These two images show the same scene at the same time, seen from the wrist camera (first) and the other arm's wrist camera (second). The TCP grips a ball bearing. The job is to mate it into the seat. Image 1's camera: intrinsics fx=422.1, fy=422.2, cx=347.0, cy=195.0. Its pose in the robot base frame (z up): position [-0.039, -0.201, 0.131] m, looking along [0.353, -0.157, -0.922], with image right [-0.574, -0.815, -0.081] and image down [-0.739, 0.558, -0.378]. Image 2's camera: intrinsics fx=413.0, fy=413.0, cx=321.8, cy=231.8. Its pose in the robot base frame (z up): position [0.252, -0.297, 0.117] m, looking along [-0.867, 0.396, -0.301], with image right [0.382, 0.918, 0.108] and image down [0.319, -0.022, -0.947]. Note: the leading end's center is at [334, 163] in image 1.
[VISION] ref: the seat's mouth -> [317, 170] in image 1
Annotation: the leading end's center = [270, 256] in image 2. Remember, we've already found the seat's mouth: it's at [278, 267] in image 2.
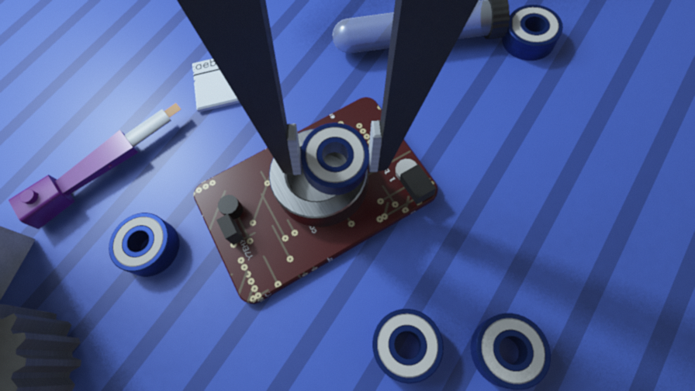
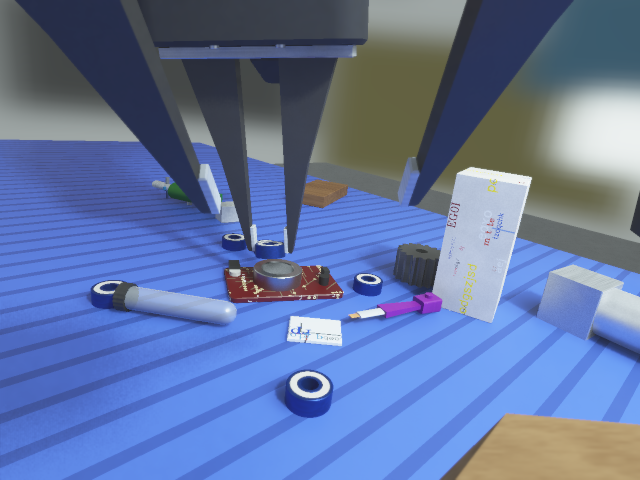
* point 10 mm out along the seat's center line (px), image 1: [312, 155]
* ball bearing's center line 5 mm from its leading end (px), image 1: [335, 158]
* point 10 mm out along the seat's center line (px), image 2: [279, 253]
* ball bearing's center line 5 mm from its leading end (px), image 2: [270, 248]
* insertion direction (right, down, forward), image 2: [-0.11, 0.95, 0.30]
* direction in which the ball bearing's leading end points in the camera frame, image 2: [-0.01, 0.99, 0.15]
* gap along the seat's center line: 6.5 mm
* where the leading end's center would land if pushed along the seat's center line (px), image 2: [269, 265]
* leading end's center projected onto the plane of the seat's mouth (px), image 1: [336, 173]
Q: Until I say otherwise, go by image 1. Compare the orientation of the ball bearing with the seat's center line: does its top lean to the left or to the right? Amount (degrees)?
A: right, 5 degrees
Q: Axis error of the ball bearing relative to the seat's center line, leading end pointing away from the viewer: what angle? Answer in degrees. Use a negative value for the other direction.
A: 10
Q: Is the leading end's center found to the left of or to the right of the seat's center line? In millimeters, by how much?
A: right, 5.6 mm
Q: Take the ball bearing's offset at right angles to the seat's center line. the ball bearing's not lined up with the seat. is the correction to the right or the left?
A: to the left
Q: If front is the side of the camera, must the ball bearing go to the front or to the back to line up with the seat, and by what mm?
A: To the back, 2.7 mm.
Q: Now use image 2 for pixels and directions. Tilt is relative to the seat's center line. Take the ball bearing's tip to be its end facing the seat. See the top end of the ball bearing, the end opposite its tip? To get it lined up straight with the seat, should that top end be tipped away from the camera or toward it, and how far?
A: Toward the camera, 10 degrees.
